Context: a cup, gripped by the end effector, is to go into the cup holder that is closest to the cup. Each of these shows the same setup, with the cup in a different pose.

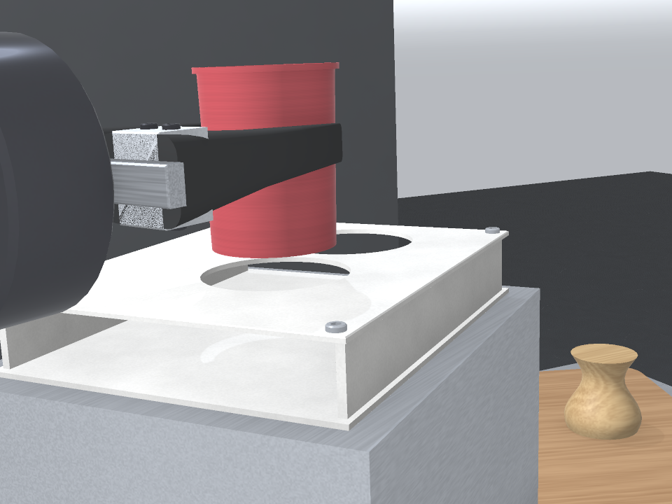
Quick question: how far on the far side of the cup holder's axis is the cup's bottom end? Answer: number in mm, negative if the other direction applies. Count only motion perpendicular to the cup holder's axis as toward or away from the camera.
0.0
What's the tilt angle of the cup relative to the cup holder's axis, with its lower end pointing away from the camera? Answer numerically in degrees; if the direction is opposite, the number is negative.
0.0
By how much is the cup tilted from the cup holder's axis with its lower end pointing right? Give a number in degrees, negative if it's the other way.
0.0
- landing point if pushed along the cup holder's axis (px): (275, 272)

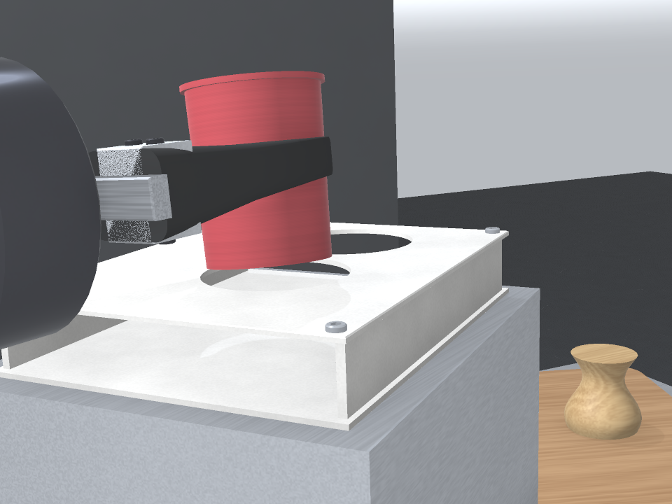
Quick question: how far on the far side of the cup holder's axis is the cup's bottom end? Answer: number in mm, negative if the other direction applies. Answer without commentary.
-4.5
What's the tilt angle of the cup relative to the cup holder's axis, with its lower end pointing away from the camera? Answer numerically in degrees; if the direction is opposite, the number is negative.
-7.6
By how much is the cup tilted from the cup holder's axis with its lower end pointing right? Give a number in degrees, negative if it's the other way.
2.6
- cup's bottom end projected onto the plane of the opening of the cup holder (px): (270, 275)

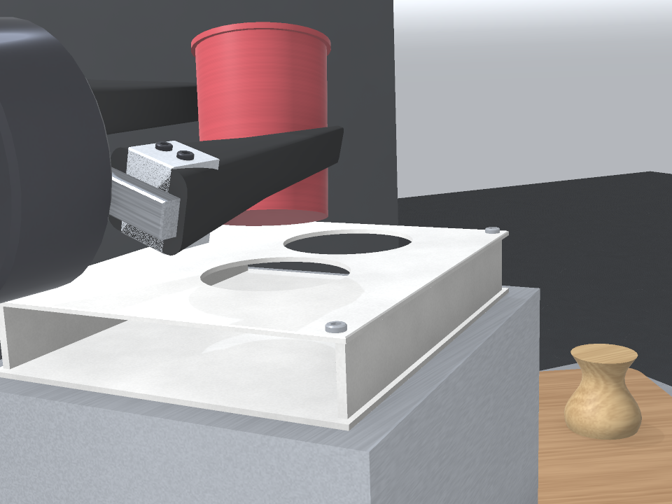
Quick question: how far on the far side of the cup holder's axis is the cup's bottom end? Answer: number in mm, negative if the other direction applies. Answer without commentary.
1.6
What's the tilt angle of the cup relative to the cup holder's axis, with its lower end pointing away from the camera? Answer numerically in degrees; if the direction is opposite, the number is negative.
-16.9
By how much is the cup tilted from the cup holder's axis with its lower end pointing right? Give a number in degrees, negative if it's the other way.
-1.3
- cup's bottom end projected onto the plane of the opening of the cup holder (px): (268, 272)
